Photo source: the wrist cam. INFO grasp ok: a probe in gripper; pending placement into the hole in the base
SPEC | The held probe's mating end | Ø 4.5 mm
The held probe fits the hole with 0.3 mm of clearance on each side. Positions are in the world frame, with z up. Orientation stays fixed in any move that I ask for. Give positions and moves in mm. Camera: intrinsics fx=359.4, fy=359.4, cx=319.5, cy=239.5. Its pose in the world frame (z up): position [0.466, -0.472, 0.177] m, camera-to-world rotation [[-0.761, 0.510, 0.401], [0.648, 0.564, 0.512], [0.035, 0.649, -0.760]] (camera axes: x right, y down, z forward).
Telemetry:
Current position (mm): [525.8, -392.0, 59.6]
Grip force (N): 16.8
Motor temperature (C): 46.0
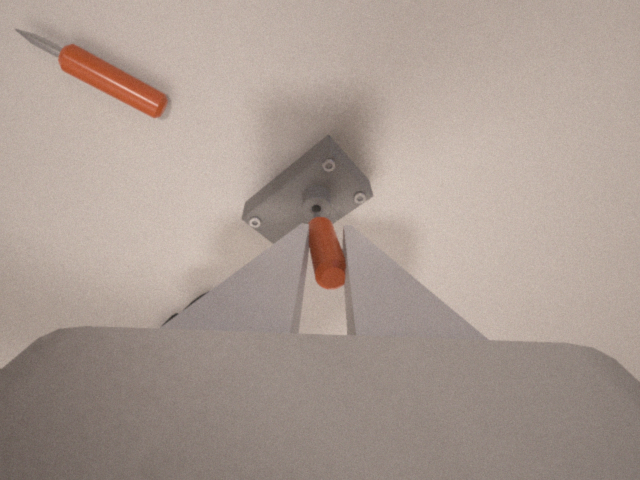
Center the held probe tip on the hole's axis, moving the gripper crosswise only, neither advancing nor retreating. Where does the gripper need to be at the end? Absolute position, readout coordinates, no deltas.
[525.8, -391.0, 59.6]
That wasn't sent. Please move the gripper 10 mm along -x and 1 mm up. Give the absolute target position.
[515.8, -392.0, 60.6]
